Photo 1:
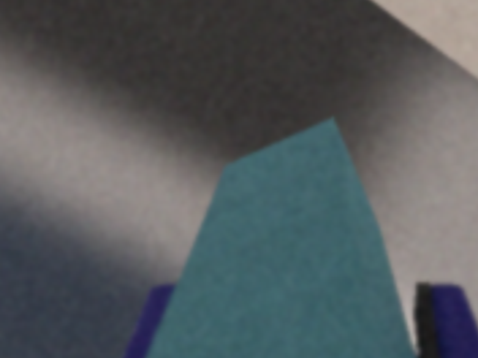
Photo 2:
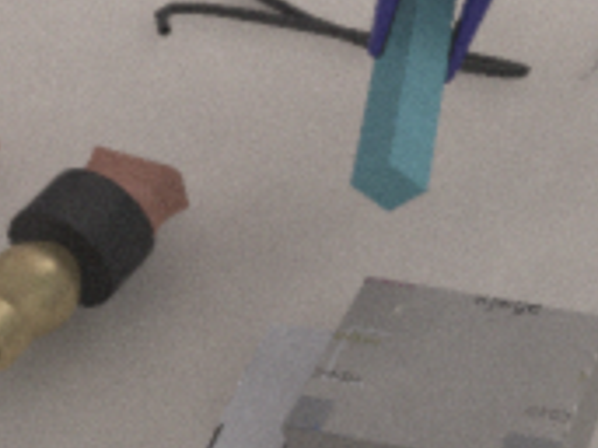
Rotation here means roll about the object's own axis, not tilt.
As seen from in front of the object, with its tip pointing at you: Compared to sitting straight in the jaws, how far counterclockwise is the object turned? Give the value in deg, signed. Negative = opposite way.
-24
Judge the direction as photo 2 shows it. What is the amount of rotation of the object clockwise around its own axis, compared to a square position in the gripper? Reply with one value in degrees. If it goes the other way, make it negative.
24
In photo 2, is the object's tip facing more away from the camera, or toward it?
Toward
